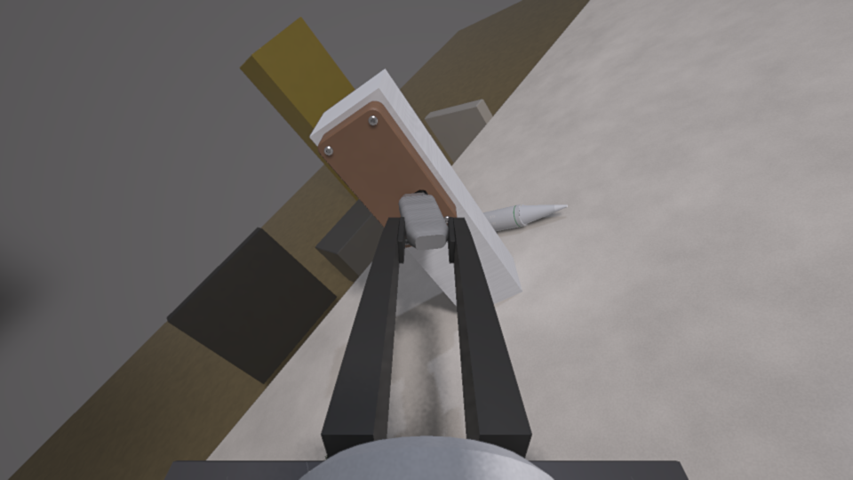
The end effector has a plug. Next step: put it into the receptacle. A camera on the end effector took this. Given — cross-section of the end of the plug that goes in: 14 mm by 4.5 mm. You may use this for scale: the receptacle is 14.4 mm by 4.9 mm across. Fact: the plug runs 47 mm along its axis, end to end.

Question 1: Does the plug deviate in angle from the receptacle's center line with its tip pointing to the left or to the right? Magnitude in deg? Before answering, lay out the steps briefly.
Tip at (414, 197)
30 mm back along its center line: (423, 223)
If it were straight, that would be at (412, 230)
The difference has a component of 10.8 px to the right
At about 2.17 px/mm, that's 10.8 / 2.17 = 5.0 mm
Its back end leans asin(5.0 / 30) = 10° that way, so its tip points to the left
Answer: Left, 10 degrees

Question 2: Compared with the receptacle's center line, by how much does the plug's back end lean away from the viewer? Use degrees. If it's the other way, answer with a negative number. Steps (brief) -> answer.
Tip at (414, 197)
30 mm back along its center line: (423, 223)
If it were straight, that would be at (412, 230)
The difference has a component of 6.4 px toward the viewer
At about 1.79 px/mm, that's 6.4 / 1.79 = 3.6 mm
Its back end leans asin(3.6 / 30) = 7° that way, so its tip points away from the viewer
Answer: -7

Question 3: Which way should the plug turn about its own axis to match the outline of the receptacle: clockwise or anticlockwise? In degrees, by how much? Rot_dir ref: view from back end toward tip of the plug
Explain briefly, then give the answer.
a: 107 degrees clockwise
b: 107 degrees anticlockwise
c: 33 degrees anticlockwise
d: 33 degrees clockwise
Across its tip, its midline runs from (400, 198) to (427, 196)
Matched to the receptacle, that would run from (403, 204) to (425, 189)
So it's rolled about 33° clockwise
Answer: c
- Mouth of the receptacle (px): (414, 197)
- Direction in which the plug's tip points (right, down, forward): [-0.17, -0.50, 0.85]
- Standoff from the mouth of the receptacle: 1.4 mm
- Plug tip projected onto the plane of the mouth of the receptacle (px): (414, 195)
